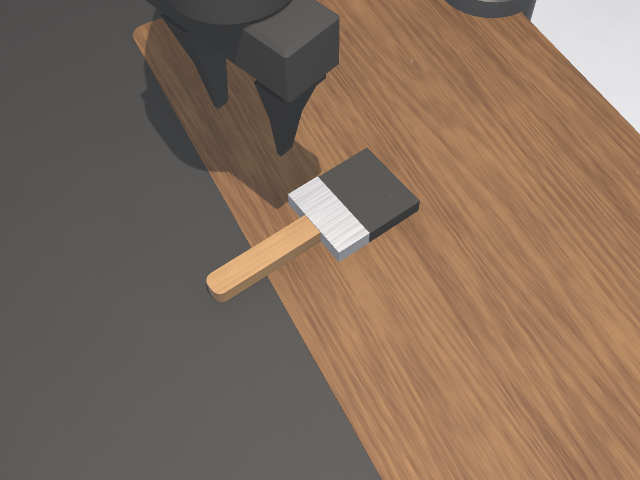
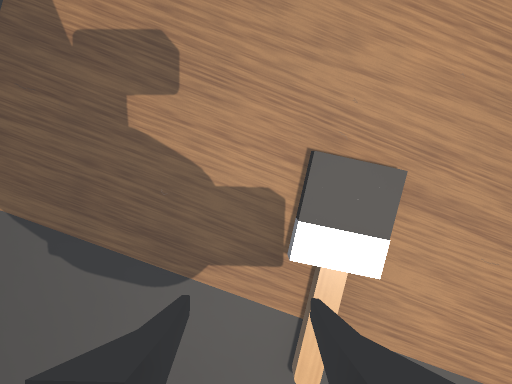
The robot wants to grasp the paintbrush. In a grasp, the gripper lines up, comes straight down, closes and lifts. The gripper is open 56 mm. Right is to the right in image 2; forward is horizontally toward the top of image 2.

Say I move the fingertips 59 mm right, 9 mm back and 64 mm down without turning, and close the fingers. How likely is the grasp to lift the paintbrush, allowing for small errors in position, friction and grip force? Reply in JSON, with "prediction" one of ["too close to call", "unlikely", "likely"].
{"prediction": "likely"}

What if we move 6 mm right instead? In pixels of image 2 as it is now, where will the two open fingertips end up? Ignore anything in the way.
[203, 304] and [324, 307]

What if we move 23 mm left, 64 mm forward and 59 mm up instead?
[51, 173] and [266, 179]

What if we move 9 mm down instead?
[193, 295] and [307, 298]

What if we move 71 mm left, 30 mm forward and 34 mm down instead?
[72, 226] and [173, 229]

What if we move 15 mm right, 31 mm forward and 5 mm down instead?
[222, 236] and [341, 239]

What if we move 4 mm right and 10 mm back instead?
[198, 325] and [318, 328]

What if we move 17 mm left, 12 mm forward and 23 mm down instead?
[165, 263] and [271, 266]

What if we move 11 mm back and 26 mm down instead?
[199, 302] and [302, 305]
